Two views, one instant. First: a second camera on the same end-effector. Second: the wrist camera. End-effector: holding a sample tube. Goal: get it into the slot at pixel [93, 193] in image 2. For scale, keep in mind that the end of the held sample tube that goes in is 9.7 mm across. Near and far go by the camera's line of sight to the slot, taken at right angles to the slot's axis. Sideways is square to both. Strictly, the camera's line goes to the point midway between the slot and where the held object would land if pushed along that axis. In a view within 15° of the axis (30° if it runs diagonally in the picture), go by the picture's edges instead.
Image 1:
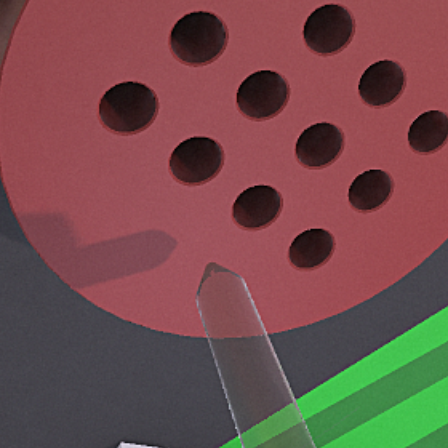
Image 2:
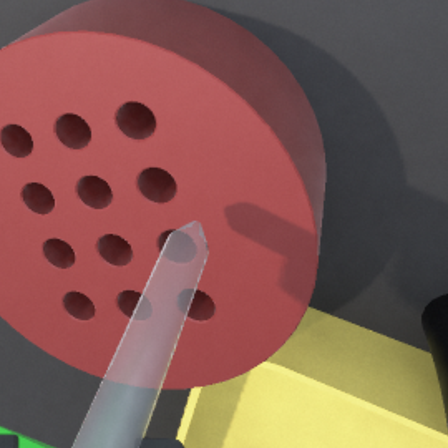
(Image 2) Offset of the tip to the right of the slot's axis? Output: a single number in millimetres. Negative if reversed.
26.4
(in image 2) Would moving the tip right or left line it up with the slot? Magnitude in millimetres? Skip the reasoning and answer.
Left, 26.4 mm
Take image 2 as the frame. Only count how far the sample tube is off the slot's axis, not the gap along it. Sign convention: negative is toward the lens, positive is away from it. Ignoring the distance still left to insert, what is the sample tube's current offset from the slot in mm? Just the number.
-16.7
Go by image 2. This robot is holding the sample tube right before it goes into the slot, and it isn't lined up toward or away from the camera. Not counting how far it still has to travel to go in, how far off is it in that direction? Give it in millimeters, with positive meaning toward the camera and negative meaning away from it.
+16.7 mm
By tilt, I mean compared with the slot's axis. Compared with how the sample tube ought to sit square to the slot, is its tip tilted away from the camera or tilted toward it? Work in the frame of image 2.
Toward it
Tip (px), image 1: [211, 267]
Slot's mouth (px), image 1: [319, 146]
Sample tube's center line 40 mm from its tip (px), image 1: [267, 418]
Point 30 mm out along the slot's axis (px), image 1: [377, 226]
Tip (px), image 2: [196, 224]
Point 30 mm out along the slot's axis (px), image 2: [47, 256]
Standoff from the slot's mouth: 11.2 mm
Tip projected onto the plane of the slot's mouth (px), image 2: [206, 201]
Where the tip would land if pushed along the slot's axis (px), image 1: [199, 234]
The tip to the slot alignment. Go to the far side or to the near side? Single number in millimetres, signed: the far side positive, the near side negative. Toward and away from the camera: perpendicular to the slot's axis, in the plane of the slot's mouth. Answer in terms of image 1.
-4.7
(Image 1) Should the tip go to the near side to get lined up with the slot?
Yes
